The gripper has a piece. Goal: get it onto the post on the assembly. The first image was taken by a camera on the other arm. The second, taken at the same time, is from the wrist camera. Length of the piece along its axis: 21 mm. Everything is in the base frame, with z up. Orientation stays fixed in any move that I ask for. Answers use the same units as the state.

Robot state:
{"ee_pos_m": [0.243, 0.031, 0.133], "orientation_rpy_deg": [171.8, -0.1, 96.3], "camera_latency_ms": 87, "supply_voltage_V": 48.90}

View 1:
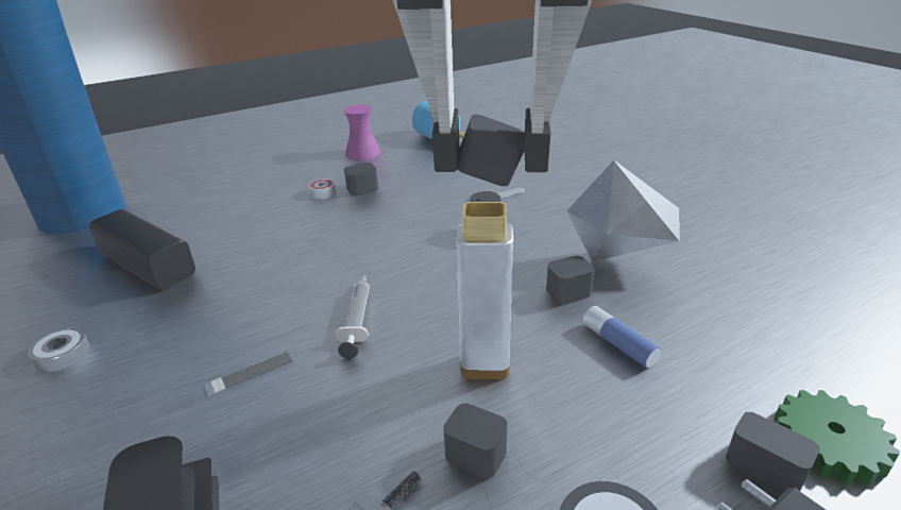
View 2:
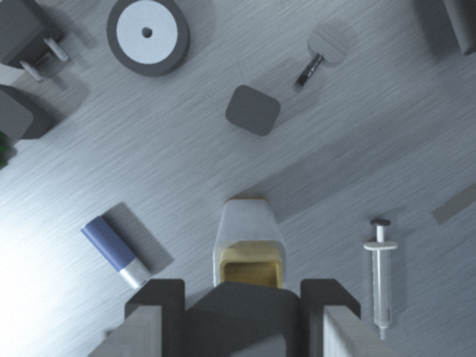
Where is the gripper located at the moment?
[0.243, 0.031, 0.133]
